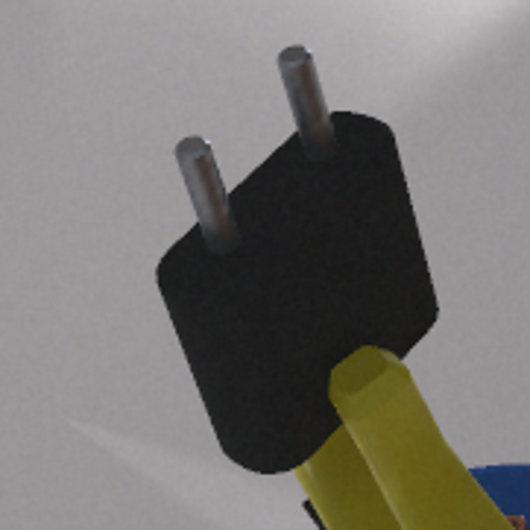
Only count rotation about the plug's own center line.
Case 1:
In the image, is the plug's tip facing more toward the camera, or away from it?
Toward

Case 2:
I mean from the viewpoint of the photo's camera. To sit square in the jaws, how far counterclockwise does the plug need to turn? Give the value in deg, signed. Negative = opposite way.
-18
